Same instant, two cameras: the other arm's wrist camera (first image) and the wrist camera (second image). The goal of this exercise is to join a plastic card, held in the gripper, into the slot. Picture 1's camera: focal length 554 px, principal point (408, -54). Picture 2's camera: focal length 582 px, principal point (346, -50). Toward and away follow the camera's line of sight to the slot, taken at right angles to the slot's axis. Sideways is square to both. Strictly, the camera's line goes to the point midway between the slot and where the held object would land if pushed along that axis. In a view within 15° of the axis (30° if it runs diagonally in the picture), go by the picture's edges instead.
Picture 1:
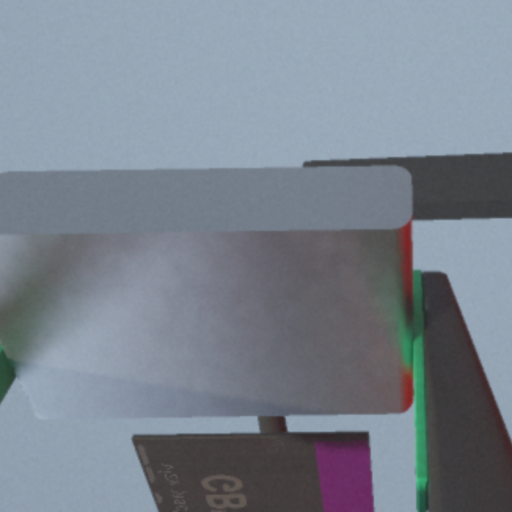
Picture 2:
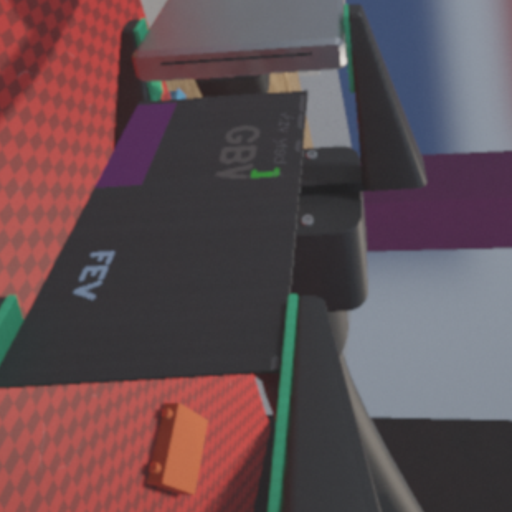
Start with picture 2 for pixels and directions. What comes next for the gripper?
It's lined up and straight, so push it straight in.
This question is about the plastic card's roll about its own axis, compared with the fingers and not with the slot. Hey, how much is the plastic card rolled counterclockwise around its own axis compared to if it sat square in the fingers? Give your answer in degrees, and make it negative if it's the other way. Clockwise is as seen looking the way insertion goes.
5
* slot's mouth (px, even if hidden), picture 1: (237, 375)
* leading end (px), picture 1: (250, 434)
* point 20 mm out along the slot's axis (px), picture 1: (249, 429)
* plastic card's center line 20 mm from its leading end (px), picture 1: (260, 481)
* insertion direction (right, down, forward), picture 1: [-0.01, -0.92, -0.40]
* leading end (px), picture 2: (224, 96)
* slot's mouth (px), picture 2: (236, 58)
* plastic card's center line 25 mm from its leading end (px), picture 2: (207, 150)
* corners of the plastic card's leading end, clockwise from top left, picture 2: (144, 100), (303, 90), (304, 92), (144, 103)
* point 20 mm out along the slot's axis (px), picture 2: (225, 92)
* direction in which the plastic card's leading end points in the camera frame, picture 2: [-0.01, -0.37, 0.93]
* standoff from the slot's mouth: 22.4 mm
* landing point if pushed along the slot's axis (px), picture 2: (236, 58)
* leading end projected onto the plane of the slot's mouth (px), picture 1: (237, 375)
